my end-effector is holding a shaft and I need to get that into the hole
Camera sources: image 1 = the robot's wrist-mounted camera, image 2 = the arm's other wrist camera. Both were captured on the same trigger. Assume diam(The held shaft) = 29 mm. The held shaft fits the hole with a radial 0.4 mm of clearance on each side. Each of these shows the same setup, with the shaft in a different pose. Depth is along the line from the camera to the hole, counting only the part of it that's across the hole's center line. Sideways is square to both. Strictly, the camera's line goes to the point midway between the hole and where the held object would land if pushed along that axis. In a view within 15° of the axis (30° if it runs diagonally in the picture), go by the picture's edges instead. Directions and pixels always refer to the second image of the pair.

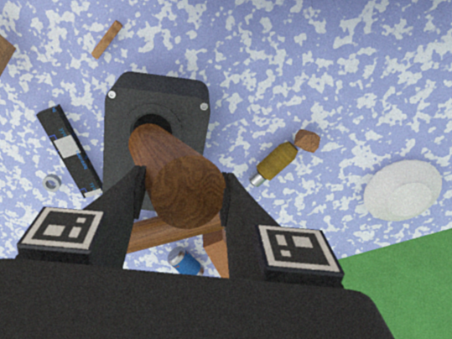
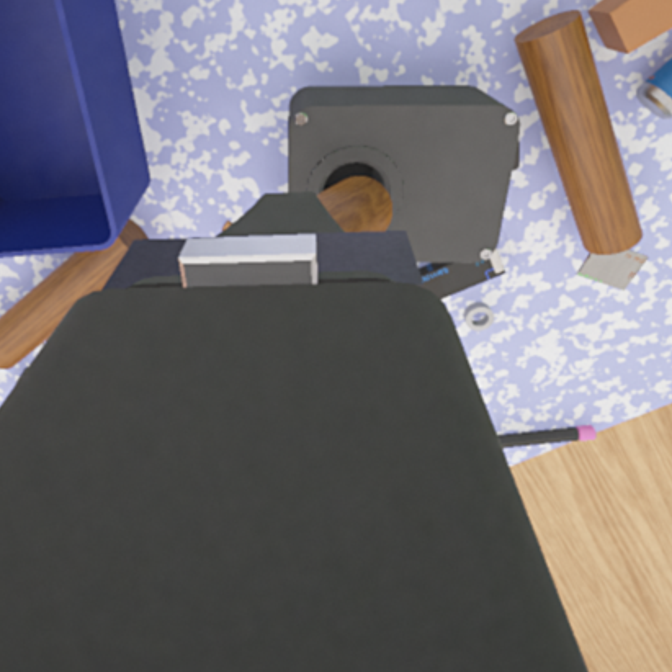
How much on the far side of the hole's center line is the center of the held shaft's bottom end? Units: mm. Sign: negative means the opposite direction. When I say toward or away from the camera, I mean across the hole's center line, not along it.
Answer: 0
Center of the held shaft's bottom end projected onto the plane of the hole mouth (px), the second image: (354, 193)
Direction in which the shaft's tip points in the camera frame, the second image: [0.33, -0.23, 0.92]

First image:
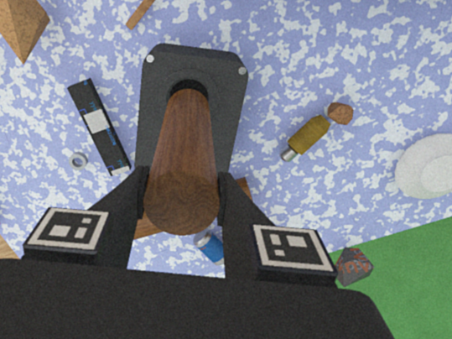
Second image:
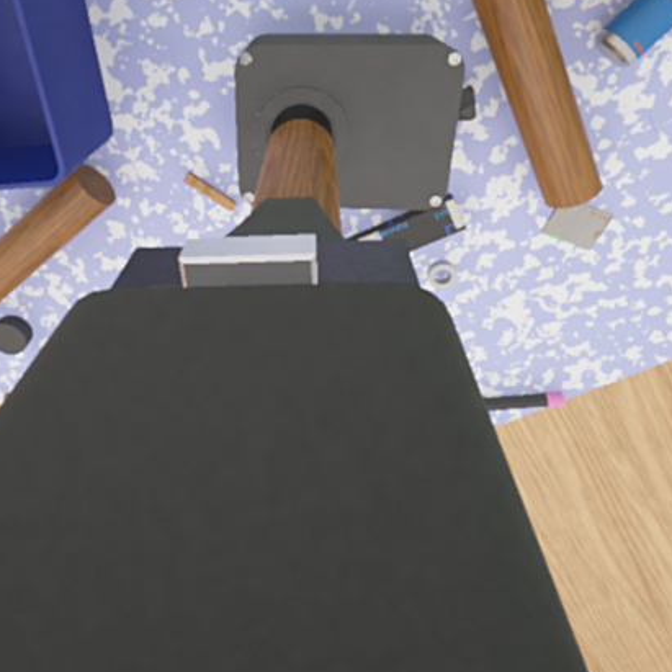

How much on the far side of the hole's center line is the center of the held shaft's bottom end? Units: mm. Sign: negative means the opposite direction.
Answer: 0
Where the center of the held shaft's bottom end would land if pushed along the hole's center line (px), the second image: (301, 136)
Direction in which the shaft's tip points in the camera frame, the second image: [0.08, -0.45, 0.89]

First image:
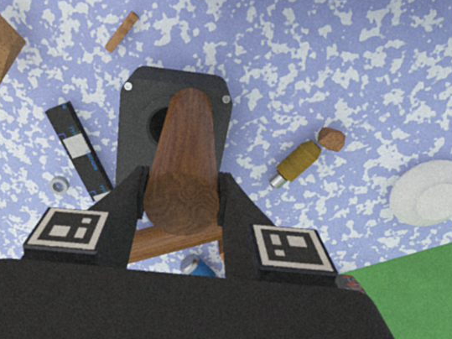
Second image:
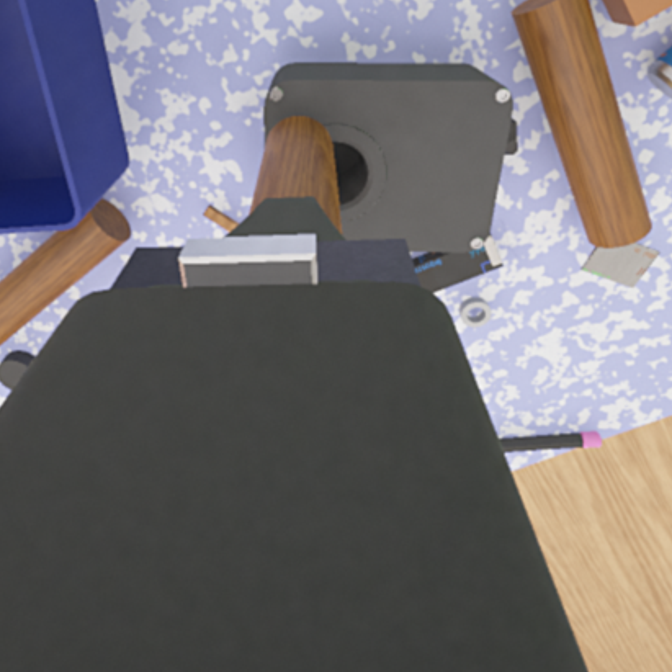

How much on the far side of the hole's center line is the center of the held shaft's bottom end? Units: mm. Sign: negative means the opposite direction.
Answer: -13
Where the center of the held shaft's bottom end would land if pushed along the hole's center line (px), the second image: (298, 148)
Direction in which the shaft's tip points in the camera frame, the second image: [0.07, -0.47, 0.88]

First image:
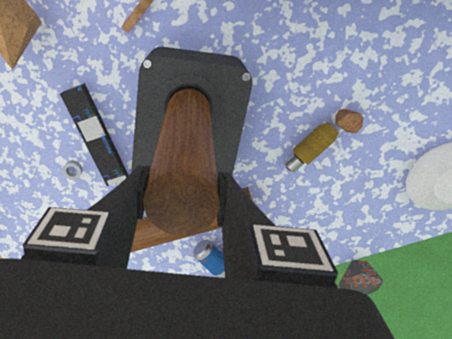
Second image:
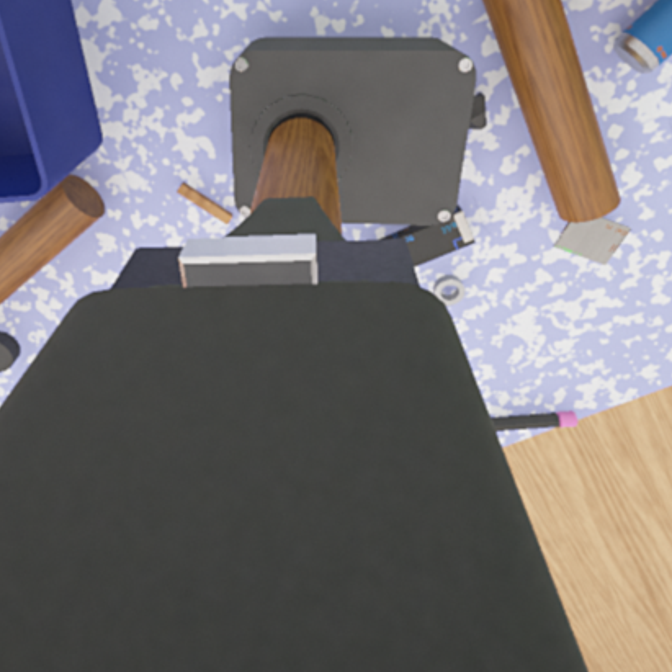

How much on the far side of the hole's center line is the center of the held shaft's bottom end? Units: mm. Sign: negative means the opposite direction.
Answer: 0
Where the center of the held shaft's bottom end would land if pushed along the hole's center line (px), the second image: (301, 147)
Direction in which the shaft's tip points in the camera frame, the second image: [0.08, -0.46, 0.89]

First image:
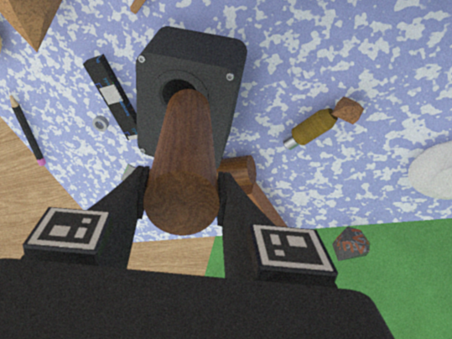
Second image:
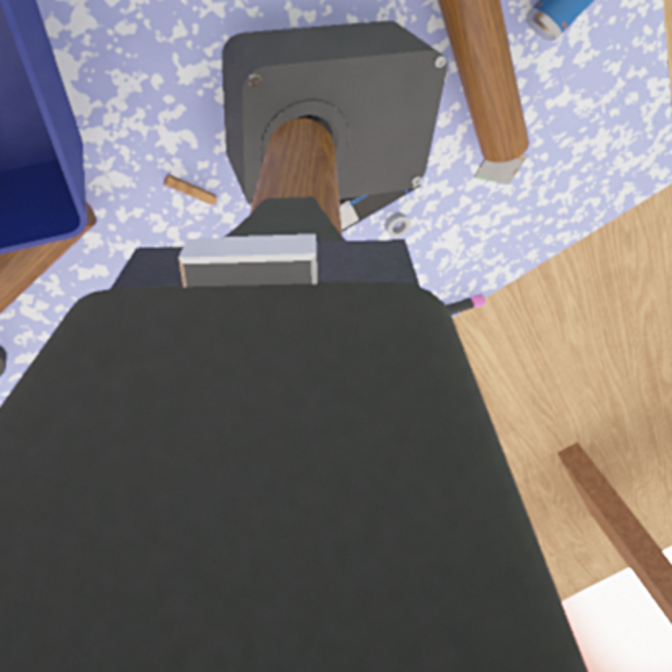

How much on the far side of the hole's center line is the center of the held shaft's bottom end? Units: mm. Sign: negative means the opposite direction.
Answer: -19
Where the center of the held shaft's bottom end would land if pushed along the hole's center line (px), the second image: (280, 120)
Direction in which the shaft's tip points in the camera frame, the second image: [0.08, -0.46, 0.89]
